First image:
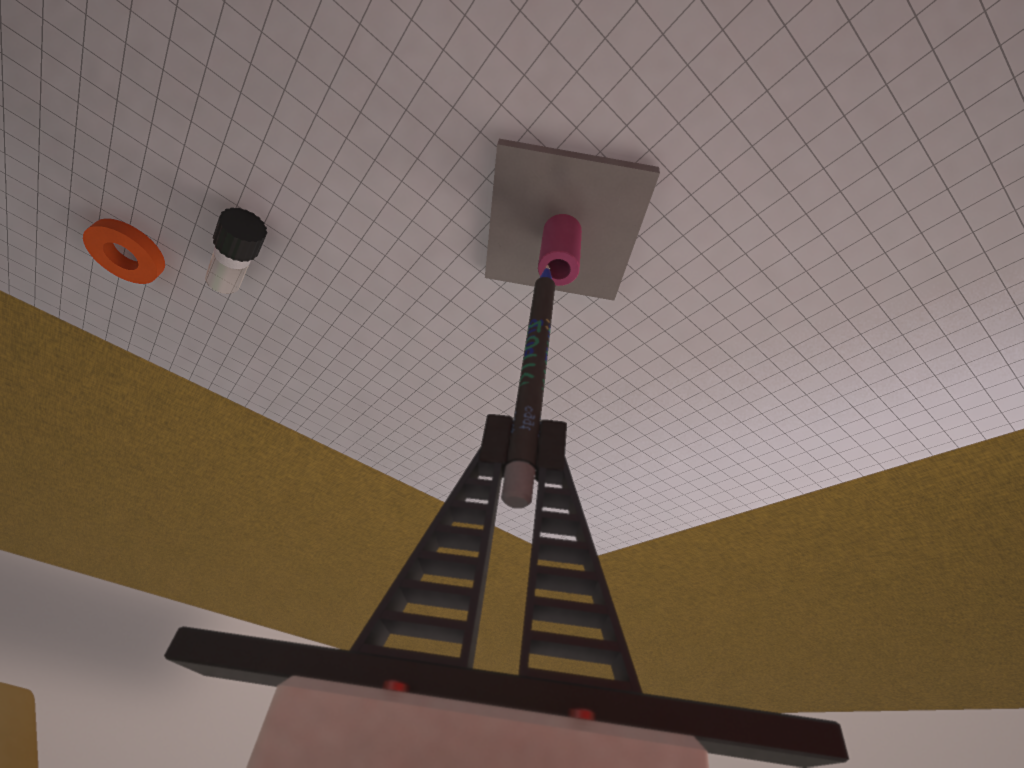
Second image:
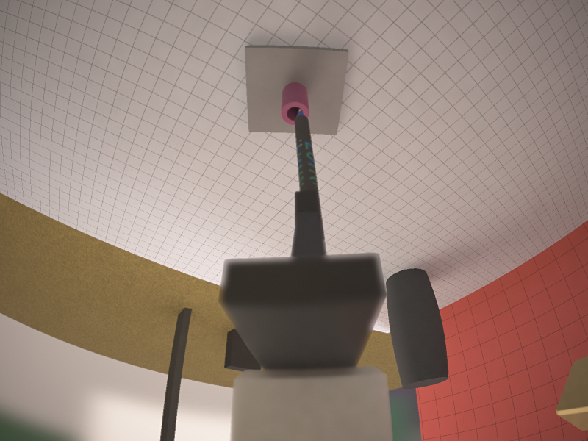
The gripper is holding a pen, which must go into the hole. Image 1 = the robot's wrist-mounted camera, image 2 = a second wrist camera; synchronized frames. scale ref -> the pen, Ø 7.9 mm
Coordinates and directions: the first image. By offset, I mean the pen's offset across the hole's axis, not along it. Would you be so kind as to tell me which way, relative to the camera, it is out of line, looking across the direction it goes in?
Toward the camera

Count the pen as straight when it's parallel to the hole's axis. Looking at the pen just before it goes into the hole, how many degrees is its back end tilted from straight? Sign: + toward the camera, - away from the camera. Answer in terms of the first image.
+2.2°

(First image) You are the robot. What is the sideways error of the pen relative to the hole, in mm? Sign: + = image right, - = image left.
-4.5 mm
